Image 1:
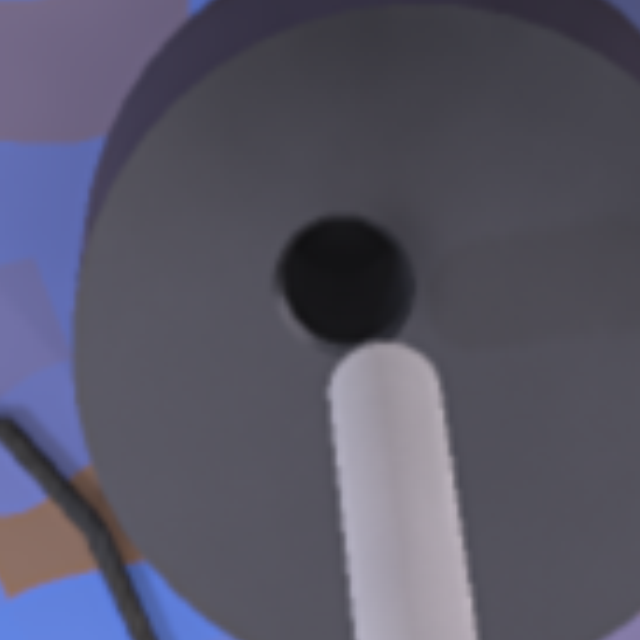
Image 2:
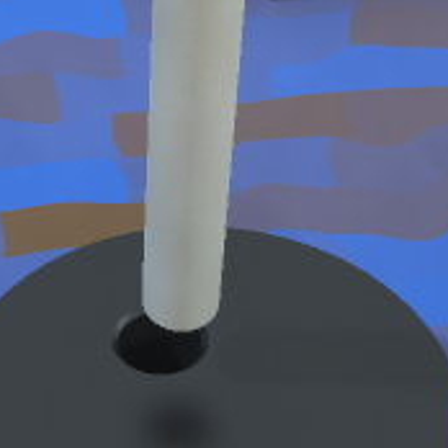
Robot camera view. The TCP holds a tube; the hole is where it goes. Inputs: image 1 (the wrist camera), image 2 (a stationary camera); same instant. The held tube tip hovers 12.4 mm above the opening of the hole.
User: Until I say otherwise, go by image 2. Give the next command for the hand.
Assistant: Swing the tube's back end 10° away from the viewer, pivoting on its leading end. Move the tube 2.7 mm to the left and 4.6 mm away from the viewer. Then push it straight in.
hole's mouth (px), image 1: (344, 287)
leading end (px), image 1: (384, 393)
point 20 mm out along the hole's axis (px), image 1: (350, 389)
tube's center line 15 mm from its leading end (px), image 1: (398, 500)
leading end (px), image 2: (180, 299)
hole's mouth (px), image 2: (160, 339)
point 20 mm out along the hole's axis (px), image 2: (161, 233)
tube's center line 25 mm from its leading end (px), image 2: (187, 181)
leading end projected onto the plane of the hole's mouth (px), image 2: (179, 363)
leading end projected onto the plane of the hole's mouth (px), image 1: (379, 330)
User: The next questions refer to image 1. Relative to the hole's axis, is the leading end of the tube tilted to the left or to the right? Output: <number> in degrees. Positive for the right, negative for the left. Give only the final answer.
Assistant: -2
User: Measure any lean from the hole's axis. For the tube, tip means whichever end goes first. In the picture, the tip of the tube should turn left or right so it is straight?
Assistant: right
